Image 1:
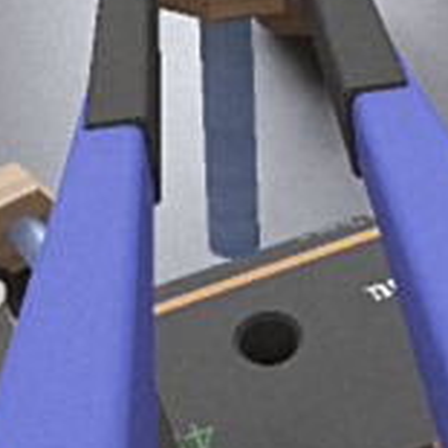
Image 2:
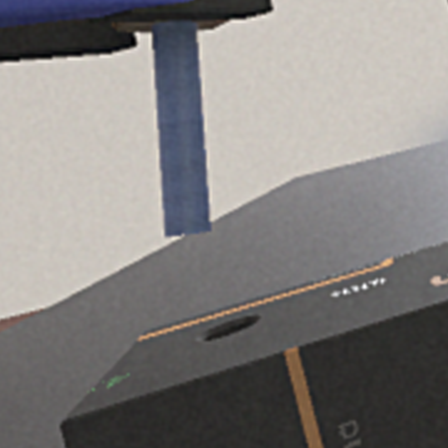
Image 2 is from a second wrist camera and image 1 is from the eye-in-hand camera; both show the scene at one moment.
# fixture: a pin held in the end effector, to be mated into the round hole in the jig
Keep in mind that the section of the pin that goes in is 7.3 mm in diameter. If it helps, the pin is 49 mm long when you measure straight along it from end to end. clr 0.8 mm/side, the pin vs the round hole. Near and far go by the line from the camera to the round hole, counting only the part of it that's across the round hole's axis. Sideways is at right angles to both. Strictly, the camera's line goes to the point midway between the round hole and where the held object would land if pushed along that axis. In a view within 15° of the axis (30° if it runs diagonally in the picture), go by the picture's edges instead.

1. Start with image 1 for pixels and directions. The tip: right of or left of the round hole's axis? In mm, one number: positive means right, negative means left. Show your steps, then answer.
Tip at [233, 245], round hole at [268, 337]
Gap along the axis ≈ 17.0 mm
Pushed straight in, it lands at [249, 340]
Its miss has a component of 19.3 px left
Scale that way ≈ 6.87 px/mm
Offset = 19.3 / 6.87 = 2.8 mm
Answer: -2.8
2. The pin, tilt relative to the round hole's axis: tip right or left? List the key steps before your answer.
Tip at [233, 245]
30 mm back along its center line: [226, 40]
If it were straight, that would be at [204, 57]
The difference has a component of 24.4 px right
At about 7.52 px/mm, that's 24.4 / 7.52 = 3.2 mm
Its tail end leans asin(3.2 / 30) = 6° that way, so its tip points left
Answer: left
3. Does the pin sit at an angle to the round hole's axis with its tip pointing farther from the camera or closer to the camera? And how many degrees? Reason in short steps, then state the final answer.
Tip at [233, 245]
30 mm back along its center line: [226, 40]
If it were straight, that would be at [204, 57]
The difference has a component of 17.3 px farther from the camera
At about 3.78 px/mm, that's 17.3 / 3.78 = 4.6 mm
Its tail end leans asin(4.6 / 30) = 9° that way, so its tip points closer to the camera
Answer: 9° closer
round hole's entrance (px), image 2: [229, 328]
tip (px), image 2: [188, 234]
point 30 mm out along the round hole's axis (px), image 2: [184, 155]
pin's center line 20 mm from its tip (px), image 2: [180, 115]
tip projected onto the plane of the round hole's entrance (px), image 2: [213, 331]
